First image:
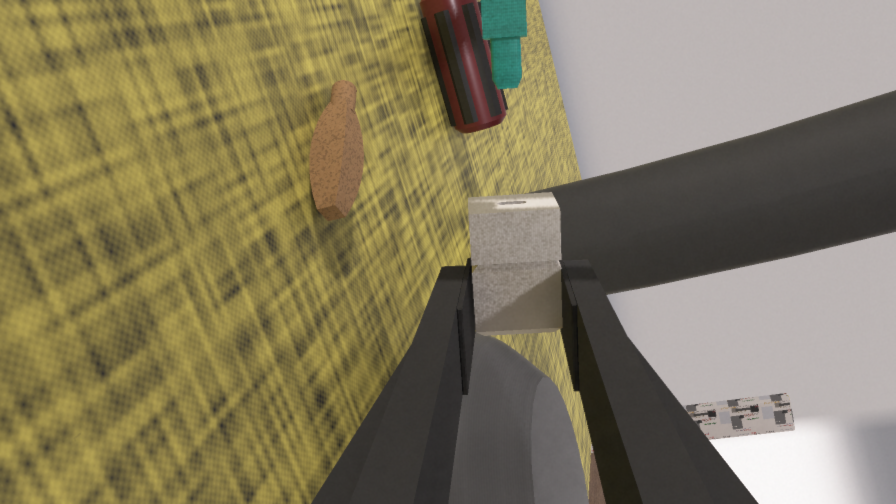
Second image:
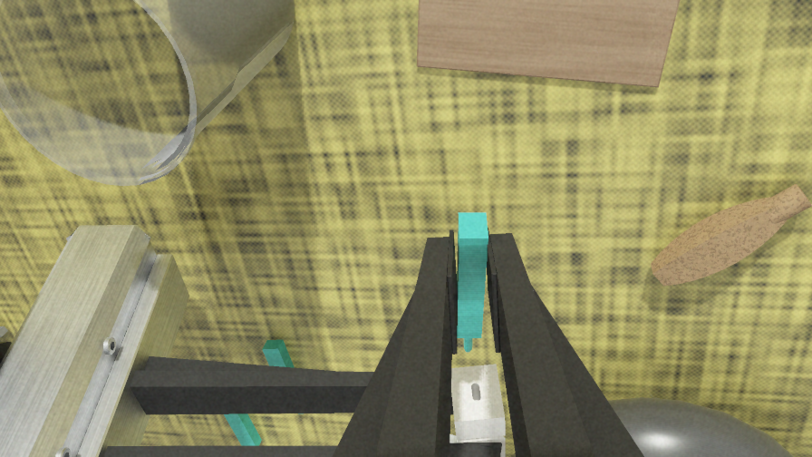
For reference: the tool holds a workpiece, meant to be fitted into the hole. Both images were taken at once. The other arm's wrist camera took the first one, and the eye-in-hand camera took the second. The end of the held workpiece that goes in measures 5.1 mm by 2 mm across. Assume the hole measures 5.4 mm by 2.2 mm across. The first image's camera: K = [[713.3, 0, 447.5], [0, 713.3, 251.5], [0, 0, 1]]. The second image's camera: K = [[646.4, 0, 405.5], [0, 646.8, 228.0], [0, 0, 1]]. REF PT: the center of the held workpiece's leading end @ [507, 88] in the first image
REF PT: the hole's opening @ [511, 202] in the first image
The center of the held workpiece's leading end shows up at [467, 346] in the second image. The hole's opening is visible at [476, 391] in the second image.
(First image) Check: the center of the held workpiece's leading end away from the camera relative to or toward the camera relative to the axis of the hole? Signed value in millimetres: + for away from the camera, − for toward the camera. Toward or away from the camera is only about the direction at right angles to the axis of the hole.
-1
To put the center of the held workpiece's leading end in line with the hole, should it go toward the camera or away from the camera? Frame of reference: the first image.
away
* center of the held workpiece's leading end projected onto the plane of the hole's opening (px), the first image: [512, 204]
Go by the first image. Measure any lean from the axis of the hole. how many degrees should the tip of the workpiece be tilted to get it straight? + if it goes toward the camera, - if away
-4°
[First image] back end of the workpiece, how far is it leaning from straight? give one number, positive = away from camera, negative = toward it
+4°
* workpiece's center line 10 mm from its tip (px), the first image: [504, 28]
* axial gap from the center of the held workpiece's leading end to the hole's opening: 21 mm
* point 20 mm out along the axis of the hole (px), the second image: [473, 347]
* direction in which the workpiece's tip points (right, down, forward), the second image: [0.04, 0.72, 0.69]
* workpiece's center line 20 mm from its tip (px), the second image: [470, 292]
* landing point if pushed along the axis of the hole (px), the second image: [471, 392]
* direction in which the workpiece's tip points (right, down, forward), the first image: [0.07, 0.97, 0.24]
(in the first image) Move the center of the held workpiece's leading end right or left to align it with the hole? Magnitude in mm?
0 mm
